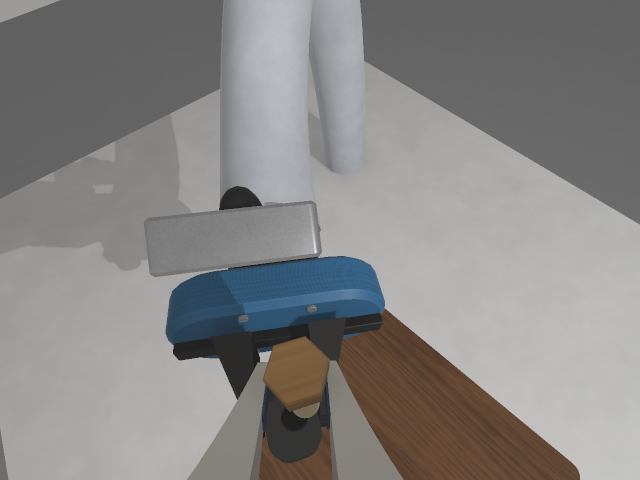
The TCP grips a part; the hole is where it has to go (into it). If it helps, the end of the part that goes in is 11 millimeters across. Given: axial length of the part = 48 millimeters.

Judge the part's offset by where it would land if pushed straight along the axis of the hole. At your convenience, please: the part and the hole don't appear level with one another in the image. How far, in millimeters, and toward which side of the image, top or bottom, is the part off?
Toward the top, 1.5 mm
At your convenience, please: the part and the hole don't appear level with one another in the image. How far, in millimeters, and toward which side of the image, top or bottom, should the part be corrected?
Toward the bottom, 1.5 mm
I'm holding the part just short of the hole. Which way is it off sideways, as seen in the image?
Right.
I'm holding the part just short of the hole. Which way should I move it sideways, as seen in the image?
Left.
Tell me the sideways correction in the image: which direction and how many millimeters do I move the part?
Left, 4.6 mm
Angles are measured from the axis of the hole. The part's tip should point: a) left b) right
a
